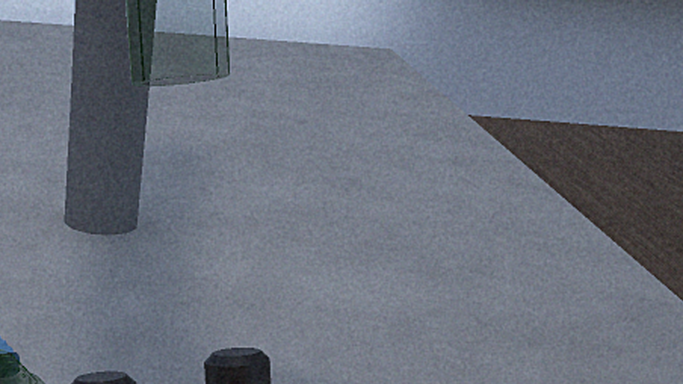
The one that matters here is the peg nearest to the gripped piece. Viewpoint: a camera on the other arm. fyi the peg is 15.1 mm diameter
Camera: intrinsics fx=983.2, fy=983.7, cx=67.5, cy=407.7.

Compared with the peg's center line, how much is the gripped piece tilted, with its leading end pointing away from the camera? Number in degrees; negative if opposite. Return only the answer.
0

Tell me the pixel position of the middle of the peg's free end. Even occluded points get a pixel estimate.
(236, 351)

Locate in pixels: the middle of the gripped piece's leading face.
(180, 80)

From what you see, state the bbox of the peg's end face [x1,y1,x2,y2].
[212, 347, 260, 356]

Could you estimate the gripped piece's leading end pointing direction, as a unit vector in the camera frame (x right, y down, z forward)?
[0.09, 0.97, 0.22]

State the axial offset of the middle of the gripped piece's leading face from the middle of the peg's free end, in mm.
61.0

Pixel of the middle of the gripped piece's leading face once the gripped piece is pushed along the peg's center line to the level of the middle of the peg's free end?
(197, 355)

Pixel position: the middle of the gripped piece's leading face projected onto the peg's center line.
(222, 76)

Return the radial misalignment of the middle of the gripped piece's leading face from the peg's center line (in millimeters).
9.2

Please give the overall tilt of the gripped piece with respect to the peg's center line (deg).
0
